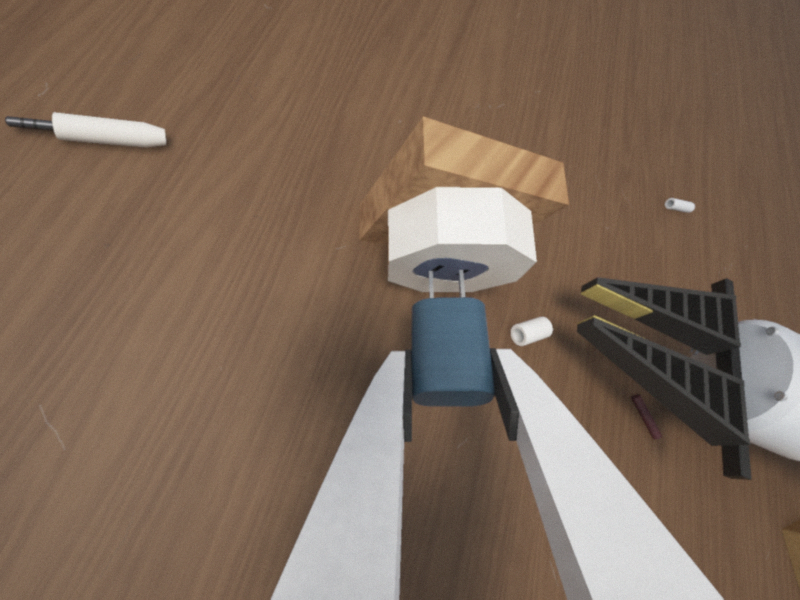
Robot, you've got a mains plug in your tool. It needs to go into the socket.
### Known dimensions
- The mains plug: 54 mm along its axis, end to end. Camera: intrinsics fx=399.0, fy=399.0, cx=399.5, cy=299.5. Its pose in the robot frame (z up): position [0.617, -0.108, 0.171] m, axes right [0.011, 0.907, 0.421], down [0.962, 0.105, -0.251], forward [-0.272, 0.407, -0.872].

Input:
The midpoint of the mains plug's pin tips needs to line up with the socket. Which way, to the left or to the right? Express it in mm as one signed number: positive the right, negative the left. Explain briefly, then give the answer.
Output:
Tip at (445, 273), socket at (450, 270)
Gap along the axis ≈ 1.8 mm
Pushed straight in, it lands at (445, 269)
Its miss has a component of 4.8 px to the left
Scale that way ≈ 2.35 px/mm
Offset = 4.8 / 2.35 = 2.0 mm
Answer: 2.0
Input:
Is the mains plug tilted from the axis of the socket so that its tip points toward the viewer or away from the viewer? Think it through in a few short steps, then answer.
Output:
If it were straight, the mains plug would be seen about 71° from end-on
It's seen about 57° from end-on
Its rear end leans 71 - 57 = 14° toward the viewer, so its tip points away from the viewer
Answer: Away
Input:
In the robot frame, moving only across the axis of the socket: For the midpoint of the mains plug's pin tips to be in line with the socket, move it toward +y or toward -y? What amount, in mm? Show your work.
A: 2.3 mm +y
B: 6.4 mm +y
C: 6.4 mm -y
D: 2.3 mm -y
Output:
Move to the right ≈ 2.0 mm, along [0.00, 0.84, 0.54]
Move away from the viewer ≈ 1.1 mm, along [0.00, 0.54, -0.84]
y: 2.0 × 0.84 + 1.1 × 0.54 = 2.3 mm
Answer: A
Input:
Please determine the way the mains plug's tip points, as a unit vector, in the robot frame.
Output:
[-0.97, 0.12, -0.21]
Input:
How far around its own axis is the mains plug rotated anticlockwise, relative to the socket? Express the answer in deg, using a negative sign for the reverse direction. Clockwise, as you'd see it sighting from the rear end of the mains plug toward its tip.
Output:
28
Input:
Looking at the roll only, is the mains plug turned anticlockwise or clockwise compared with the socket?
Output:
Anticlockwise
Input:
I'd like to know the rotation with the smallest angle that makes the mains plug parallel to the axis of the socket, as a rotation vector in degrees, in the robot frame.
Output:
[0, 12, 7]
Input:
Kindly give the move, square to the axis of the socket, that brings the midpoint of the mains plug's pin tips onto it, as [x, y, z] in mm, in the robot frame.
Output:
[0.0, 2.3, 0.1]
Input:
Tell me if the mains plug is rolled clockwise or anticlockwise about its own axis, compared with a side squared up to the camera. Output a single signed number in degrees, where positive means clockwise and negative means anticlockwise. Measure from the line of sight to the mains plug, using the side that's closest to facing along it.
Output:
4
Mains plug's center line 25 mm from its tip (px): (448, 326)
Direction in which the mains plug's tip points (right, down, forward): [0.01, -0.87, 0.50]
